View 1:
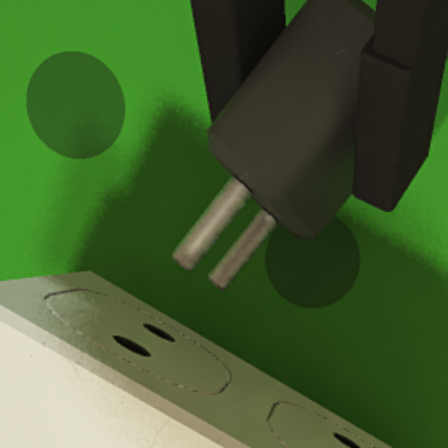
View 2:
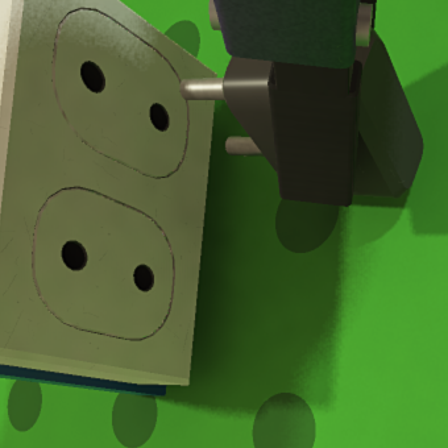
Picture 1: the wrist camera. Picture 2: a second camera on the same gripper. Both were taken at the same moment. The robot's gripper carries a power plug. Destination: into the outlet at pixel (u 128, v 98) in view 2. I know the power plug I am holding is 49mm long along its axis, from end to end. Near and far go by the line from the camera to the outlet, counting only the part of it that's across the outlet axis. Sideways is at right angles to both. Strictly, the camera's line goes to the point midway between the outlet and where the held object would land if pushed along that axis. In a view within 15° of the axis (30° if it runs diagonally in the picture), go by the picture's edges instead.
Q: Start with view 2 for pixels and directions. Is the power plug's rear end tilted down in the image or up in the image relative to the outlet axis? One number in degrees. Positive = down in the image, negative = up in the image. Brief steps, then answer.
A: Tip at x=208, y=119
30 mm back along its center line: x=316, y=119
If it were straight, that would be at x=313, y=91
The difference has a component of 27.9 px down in the image
At about 5.13 px/mm, that's 27.9 / 5.13 = 5.4 mm
Its rear end leans asin(5.4 / 30) = 10° that way, so its tip points up in the image
Final answer: 10
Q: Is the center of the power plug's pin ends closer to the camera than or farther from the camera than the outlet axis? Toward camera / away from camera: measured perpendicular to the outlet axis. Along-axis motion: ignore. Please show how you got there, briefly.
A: View 2: tip at x=208, y=119, outlet at x=128, y=98
View 1: tip at x=198, y=275, outlet at x=146, y=338
Let g be the gap along the axis, d the offset away from view 2's camera, and s the offset downward in view 2
s ≈ 8.8 mm
In view 2 it looks 15.7 mm out along the axis: 0.7 g + 0.71 d - 0.03 s = 15.7
In view 1 it looks 14.6 mm out along the axis: 0.98 g + 0.19 d + 0.1 s = 14.6
Solving: g = 11.9 mm, d = 10.7 mm
Final answer: Farther
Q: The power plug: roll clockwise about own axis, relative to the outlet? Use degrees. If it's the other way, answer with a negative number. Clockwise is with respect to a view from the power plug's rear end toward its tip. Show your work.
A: Across its tip, its midline runs from x=205, y=126 to x=211, y=111
Matched to the outlet, that would run from x=206, y=128 to x=210, y=110
So it's rolled about 15° clockwise
Final answer: 15
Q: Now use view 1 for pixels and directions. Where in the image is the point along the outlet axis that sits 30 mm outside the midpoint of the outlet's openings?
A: x=232, y=174
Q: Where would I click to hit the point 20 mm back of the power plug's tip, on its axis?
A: x=269, y=186
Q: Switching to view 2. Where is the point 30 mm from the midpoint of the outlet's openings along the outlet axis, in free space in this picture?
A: x=227, y=66
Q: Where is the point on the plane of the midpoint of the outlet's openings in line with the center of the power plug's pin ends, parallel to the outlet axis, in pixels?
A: x=172, y=128
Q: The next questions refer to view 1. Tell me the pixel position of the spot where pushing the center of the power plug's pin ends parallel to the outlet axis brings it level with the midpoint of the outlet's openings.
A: x=168, y=332
